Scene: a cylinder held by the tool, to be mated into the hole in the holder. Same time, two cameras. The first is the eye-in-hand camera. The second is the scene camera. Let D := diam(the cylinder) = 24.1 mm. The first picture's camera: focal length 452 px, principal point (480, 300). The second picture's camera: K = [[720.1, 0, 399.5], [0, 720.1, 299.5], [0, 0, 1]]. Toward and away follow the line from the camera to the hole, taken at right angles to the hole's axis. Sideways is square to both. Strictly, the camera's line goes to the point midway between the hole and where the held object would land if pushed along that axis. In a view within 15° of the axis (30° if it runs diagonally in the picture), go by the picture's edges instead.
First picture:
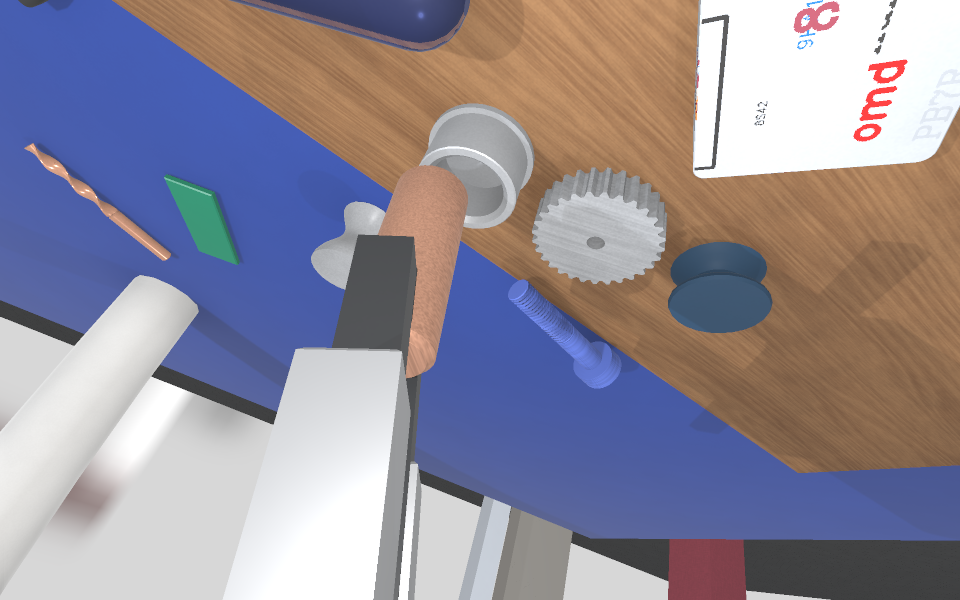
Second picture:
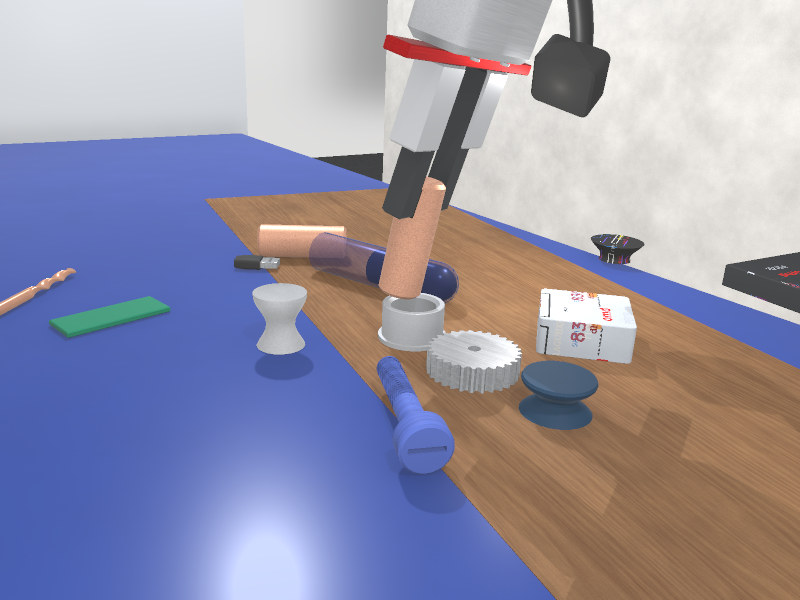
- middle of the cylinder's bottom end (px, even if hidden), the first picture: (433, 193)
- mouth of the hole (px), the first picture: (465, 191)
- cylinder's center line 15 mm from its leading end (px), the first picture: (424, 222)
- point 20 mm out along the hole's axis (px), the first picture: (447, 234)
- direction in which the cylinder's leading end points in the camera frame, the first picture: [0.11, -0.76, 0.64]
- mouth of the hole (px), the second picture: (413, 302)
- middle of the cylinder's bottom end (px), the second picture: (398, 292)
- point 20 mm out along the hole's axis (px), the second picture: (415, 268)
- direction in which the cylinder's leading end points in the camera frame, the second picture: [-0.21, 0.91, 0.35]
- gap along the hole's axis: 4 mm
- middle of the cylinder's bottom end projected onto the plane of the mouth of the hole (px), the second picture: (398, 298)
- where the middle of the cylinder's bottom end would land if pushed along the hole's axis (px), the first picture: (436, 185)
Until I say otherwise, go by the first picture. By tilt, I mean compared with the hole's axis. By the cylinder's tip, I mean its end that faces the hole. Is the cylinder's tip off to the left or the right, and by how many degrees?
The left, 6°
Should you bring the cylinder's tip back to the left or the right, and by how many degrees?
The right, 6°
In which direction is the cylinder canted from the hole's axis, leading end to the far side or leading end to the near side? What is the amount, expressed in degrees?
8 degrees to the far side
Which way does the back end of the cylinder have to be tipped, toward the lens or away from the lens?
Away from the lens
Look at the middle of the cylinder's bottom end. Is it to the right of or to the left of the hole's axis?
left
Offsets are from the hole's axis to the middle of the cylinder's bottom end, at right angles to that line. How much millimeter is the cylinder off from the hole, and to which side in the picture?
9 mm to the left
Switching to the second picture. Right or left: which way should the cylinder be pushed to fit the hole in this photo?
It should be pushed to the right.
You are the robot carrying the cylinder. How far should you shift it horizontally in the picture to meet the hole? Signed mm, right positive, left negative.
+9 mm
